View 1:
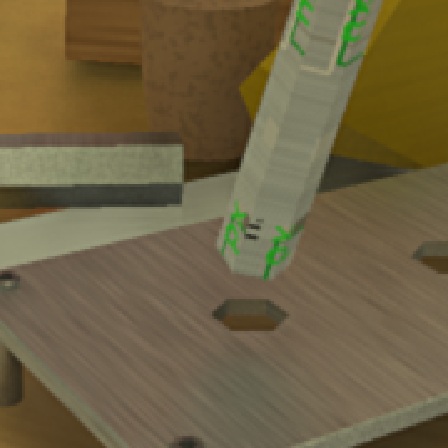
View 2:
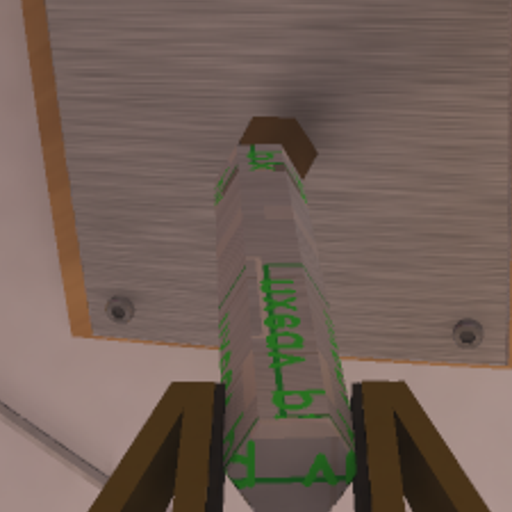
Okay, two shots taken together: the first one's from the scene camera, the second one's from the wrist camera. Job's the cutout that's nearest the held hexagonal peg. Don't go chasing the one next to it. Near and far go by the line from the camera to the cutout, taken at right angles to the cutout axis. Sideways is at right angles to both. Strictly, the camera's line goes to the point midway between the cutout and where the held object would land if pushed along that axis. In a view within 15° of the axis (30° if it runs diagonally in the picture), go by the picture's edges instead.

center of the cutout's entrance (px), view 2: x=276, y=151
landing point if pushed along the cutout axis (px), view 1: x=250, y=313

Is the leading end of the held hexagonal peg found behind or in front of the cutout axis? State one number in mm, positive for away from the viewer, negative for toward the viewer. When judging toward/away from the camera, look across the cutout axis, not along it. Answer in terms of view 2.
0.0
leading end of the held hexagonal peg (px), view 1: x=252, y=256

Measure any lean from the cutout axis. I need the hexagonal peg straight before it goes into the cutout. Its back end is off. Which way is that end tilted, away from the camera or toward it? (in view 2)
Toward the camera.

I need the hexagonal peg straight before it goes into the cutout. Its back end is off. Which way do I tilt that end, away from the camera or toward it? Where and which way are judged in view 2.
Away from the camera.
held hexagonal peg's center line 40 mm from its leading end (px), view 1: x=334, y=13
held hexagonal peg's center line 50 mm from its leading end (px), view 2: x=282, y=381
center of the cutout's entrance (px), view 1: x=249, y=314
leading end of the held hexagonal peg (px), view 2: x=258, y=179
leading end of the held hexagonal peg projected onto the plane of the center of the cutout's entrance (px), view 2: x=275, y=150

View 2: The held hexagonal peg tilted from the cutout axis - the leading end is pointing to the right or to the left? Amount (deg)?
left, 12.5°

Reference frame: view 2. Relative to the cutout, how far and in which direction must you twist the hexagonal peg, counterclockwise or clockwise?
Twist it 3.9° counterclockwise.

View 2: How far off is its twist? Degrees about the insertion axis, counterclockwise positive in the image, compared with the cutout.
-3.9
